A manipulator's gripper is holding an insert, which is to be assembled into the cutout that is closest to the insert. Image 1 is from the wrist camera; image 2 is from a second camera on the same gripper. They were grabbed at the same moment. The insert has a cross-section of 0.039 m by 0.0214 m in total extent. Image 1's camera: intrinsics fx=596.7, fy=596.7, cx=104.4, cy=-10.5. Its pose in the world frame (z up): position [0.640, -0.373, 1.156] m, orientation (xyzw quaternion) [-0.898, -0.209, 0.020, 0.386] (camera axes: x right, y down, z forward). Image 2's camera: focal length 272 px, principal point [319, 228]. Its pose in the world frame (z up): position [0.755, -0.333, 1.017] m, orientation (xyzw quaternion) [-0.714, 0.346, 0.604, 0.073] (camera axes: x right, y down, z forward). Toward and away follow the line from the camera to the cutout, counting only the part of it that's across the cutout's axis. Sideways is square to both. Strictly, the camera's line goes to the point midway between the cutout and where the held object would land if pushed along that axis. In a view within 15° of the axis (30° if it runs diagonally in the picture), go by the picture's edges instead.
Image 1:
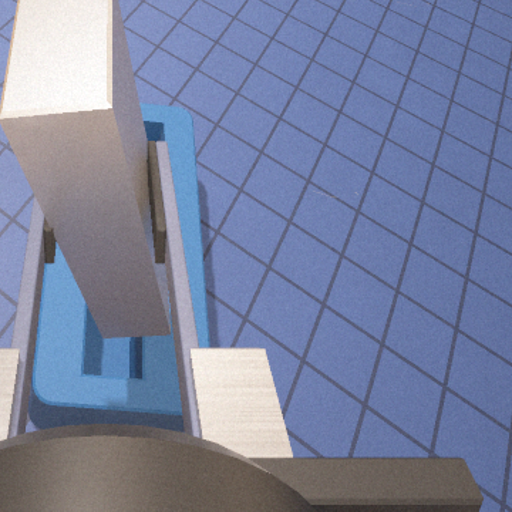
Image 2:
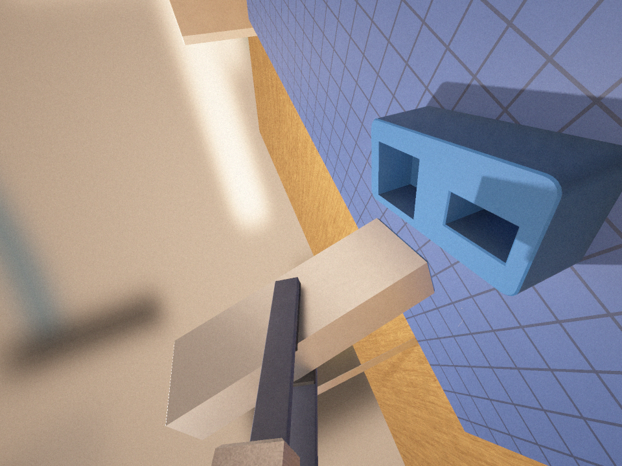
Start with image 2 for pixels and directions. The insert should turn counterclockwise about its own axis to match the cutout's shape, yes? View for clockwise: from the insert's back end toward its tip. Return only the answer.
No

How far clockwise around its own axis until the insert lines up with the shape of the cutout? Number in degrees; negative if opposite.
2.1

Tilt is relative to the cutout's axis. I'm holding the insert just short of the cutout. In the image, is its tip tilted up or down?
Up

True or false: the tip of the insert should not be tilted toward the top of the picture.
True

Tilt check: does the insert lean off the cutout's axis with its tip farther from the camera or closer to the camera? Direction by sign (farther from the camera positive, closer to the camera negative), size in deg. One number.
-14.1

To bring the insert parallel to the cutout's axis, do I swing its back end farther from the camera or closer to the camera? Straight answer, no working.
Closer
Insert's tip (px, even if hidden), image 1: [135, 274]
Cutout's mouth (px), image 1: [114, 316]
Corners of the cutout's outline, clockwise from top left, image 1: [90, 262], [142, 266], [142, 378], [83, 373]
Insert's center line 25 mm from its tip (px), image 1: [124, 240]
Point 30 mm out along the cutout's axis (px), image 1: [126, 289]
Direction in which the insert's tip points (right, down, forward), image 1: [0.16, 0.73, 0.66]
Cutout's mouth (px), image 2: [475, 225]
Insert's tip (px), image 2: [405, 251]
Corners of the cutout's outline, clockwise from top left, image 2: [449, 192], [517, 227], [504, 263], [443, 224]
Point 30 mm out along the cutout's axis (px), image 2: [428, 244]
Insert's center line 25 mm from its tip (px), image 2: [360, 279]
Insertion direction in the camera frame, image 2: [0.91, -0.31, 0.26]
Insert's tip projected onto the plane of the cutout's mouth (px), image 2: [474, 223]
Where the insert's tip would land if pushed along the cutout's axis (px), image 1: [117, 315]
